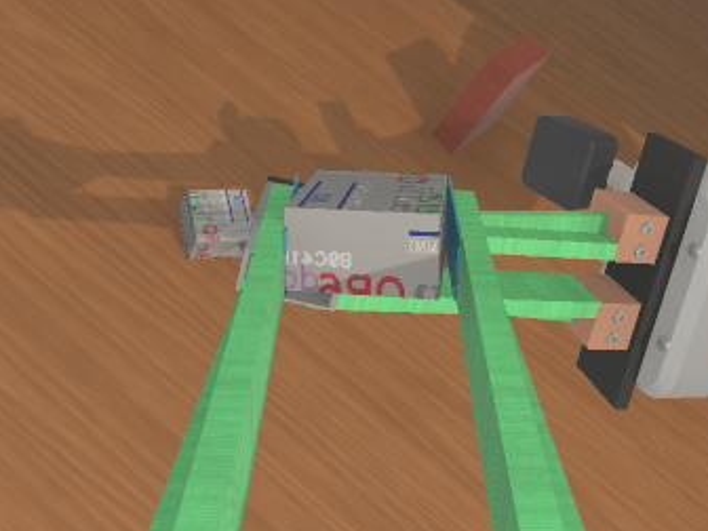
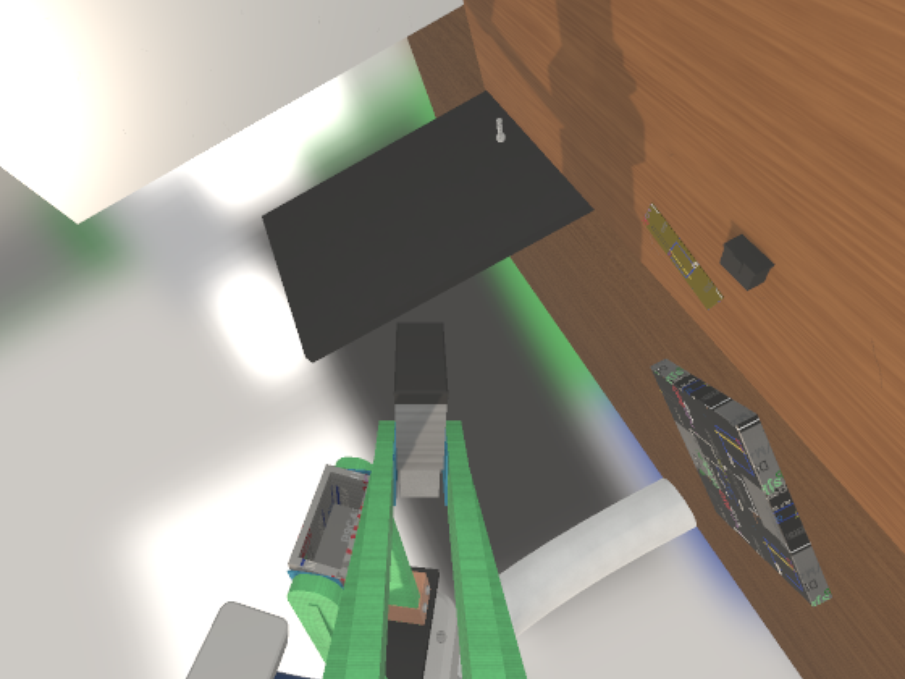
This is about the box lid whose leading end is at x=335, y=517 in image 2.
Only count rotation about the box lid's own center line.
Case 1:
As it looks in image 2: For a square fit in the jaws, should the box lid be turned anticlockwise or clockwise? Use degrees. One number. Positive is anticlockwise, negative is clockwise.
2
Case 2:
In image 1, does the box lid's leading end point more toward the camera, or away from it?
away
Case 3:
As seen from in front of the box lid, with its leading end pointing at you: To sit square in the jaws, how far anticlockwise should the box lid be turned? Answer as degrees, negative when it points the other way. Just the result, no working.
2
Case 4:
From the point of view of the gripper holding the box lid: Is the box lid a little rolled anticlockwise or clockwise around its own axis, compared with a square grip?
anticlockwise
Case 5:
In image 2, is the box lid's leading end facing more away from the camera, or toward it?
toward
